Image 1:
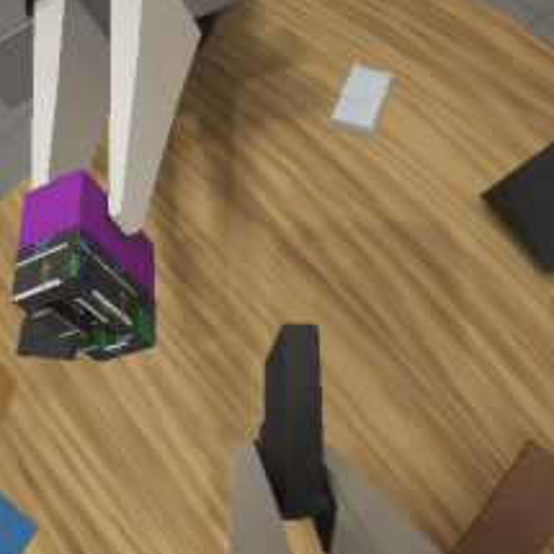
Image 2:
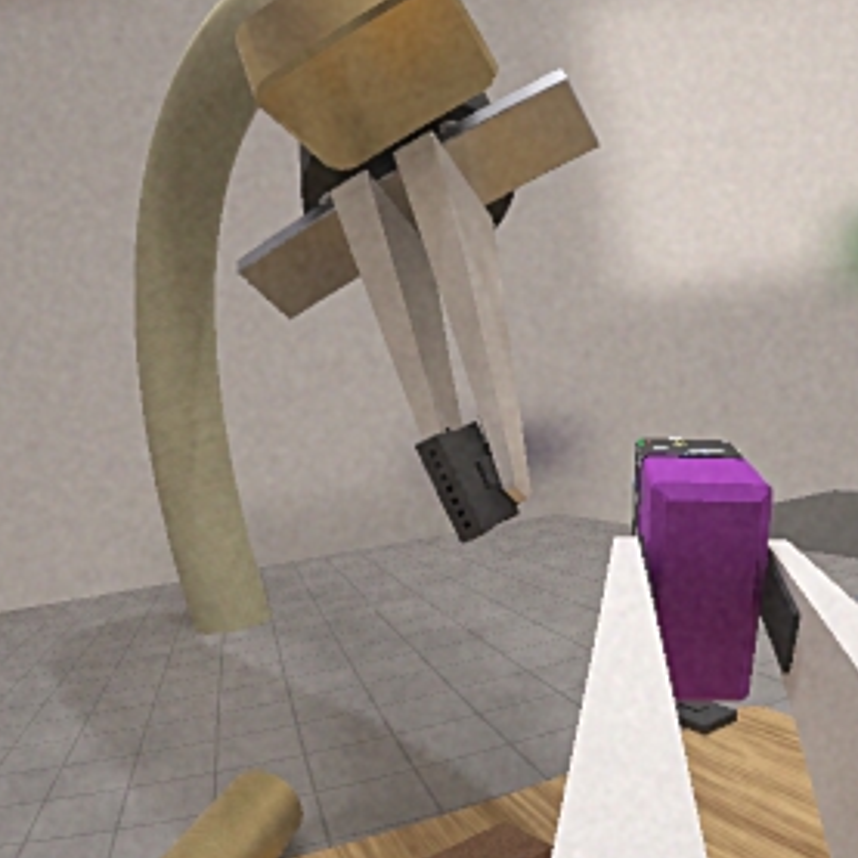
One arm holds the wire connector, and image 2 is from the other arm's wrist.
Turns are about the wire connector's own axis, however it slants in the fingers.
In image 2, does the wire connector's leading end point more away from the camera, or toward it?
Toward
